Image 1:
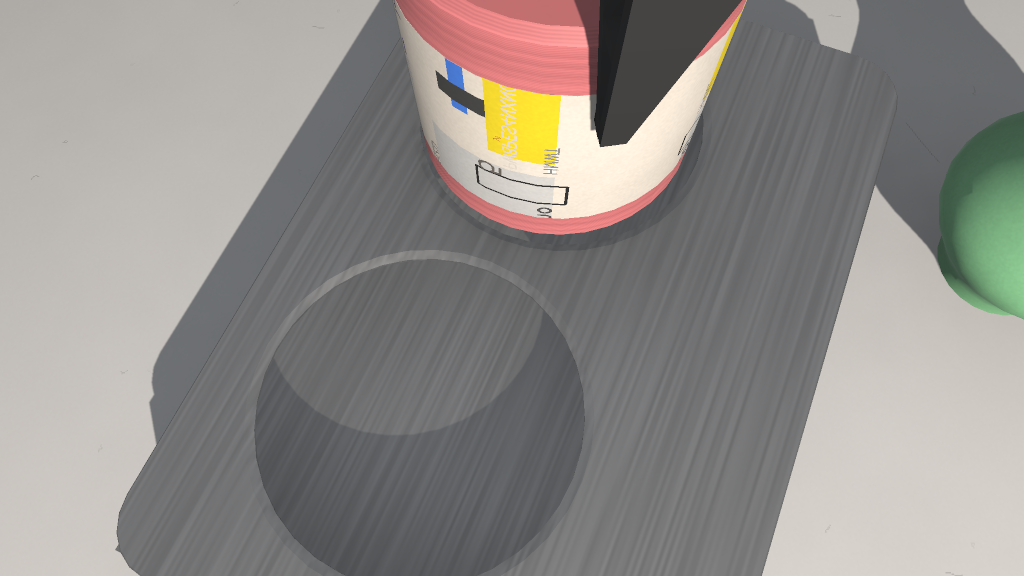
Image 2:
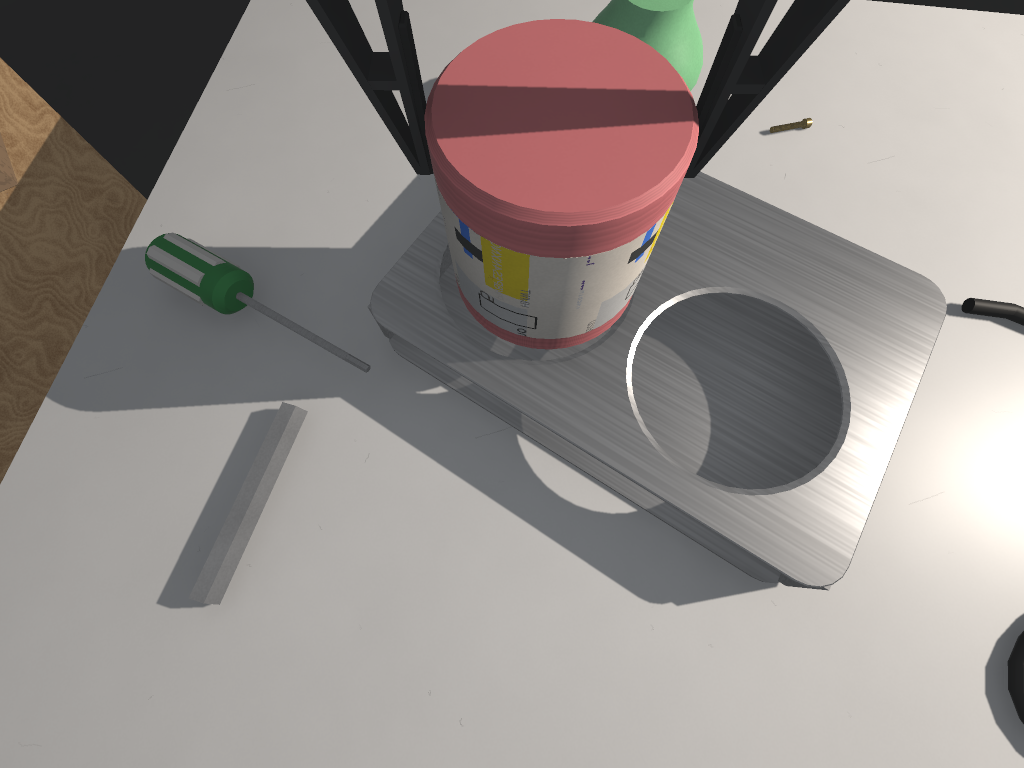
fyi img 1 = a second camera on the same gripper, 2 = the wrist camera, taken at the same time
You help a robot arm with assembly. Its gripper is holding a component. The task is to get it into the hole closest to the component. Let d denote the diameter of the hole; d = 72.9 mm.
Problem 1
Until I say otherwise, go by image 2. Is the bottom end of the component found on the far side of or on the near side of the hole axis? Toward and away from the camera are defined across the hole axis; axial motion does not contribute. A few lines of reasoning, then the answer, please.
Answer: Image 2: lower end at (545, 270), hole at (534, 271)
Image 1: lower end at (555, 117), hole at (561, 114)
Let g be the gap along the axis, d the offset away from image 2's camera, and s the offset to the right in image 2
s ≈ 3.9 mm
In image 2 it looks 0.6 mm out along the axis: 0.55 g + 0.84 d - 0.02 s = 0.6
In image 1 it looks -1.3 mm across the axis (right is positive): 0.99 d + 0.17 s = -1.3
Solving: g = 4.3 mm, d = -2.0 mm
So: near side
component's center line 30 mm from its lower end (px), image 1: (561, 35)
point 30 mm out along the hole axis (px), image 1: (567, 33)
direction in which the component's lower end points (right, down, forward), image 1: [0.01, 0.35, 0.94]
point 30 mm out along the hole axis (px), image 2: (538, 219)
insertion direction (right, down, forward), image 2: [0.01, 0.34, 0.94]
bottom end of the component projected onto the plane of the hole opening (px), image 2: (544, 276)
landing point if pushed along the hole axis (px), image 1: (554, 127)
